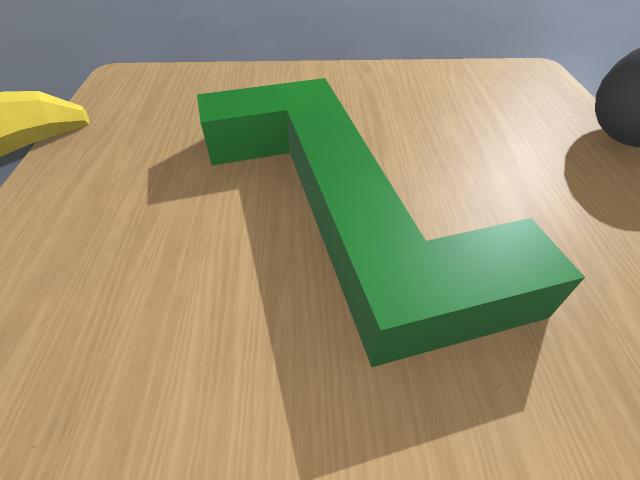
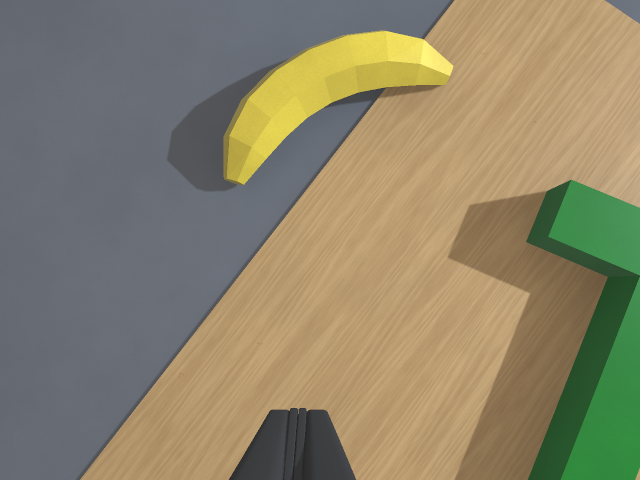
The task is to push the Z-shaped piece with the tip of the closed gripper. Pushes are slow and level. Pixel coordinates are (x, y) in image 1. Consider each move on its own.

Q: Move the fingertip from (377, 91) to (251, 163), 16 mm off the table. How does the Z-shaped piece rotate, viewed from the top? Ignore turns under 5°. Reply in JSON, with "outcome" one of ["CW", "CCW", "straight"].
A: {"outcome": "CCW"}

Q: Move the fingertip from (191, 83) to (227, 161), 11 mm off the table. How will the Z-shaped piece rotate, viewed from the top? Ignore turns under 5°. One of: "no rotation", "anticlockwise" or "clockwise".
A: anticlockwise

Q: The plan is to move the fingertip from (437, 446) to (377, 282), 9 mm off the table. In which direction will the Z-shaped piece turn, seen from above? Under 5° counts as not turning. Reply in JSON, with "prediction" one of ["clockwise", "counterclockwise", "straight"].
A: {"prediction": "straight"}

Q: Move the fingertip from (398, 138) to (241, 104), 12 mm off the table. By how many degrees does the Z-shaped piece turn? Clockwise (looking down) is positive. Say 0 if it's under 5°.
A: -24

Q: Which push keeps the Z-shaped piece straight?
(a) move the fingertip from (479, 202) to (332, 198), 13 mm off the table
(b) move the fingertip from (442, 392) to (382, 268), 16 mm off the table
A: (b)

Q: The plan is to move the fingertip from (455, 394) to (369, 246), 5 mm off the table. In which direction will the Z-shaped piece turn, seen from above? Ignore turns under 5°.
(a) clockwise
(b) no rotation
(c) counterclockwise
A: b
